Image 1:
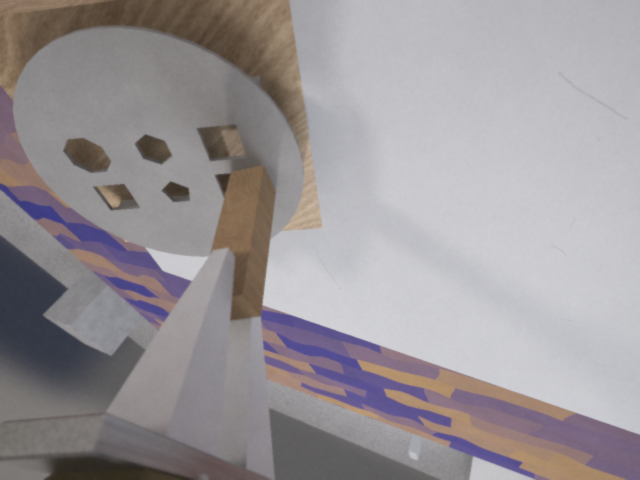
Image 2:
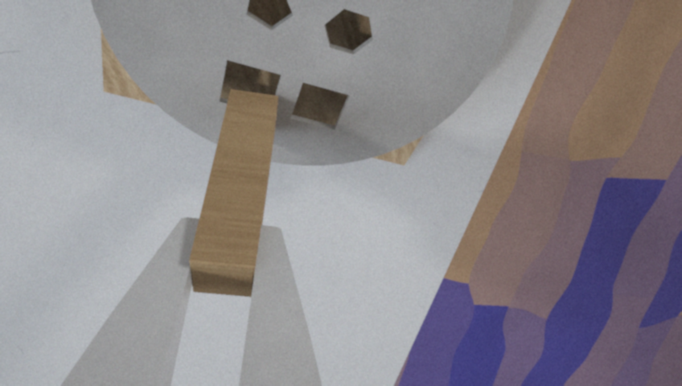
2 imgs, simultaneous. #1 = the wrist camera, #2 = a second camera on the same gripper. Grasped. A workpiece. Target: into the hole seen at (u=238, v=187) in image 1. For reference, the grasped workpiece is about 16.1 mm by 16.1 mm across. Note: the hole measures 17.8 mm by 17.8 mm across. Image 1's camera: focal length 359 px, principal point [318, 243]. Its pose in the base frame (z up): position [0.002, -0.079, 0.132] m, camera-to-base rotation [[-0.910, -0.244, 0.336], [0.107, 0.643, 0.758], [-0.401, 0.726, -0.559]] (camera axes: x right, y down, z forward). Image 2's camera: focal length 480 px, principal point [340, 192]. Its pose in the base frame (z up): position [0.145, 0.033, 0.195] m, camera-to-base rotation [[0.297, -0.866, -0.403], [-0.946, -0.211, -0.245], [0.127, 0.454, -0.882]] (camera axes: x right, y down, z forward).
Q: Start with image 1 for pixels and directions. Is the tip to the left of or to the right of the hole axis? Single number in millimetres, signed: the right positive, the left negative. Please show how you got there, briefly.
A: Tip at [254, 181], hole at [238, 187]
Gap along the axis ≈ 0.2 mm
Pushed straight in, it lands at [254, 181]
Its miss has a component of 14.1 px to the right
Scale that way ≈ 2.16 px/mm
Offset = 14.1 / 2.16 = 6.5 mm
=> +6.5
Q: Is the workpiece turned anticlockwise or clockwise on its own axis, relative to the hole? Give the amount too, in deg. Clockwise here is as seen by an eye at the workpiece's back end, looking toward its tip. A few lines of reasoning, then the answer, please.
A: Across its tip, its midline runs from [239, 184] to [269, 178]
Matched to the hole, that would run from [238, 182] to [269, 180]
So it's rolled about 9° anticlockwise
=> 9° anticlockwise
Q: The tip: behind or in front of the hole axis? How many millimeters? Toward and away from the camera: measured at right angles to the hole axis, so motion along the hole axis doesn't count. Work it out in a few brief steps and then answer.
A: Image 1: tip at [254, 181], hole at [238, 187]
Image 2: tip at [253, 109], hole at [249, 88]
Let g be the gap along the axis, d the offset away from image 1's camera, and s the offset to the right in image 1
s ≈ 6.6 mm
In image 1 it looks -4.7 mm out along the axis: 0.67 g + 0.74 d - 0.02 s = -4.7
In image 2 it looks 6.8 mm out along the axis: 0.63 g - 0.33 d + 0.71 s = 6.8
Solving: g = 0.1 mm, d = -6.2 mm
=> 6.2 mm in front
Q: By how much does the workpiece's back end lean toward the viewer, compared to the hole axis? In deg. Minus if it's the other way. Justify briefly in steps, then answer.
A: If it were straight, the workpiece would be seen about 41° from end-on
It's seen about 41° from end-on
Its back end leans 41 - 41 = 0°
=> 0
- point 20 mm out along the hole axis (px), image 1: [231, 217]
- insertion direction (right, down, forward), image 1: [0.00, -0.76, 0.65]
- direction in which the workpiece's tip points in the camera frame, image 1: [0.00, -0.76, 0.65]
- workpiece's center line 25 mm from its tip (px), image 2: [244, 160]
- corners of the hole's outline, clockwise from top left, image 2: [227, 59], [281, 75], [269, 114], [219, 101]
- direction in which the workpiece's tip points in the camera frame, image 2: [0.00, -0.76, 0.65]
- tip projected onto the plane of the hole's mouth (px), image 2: [254, 109]
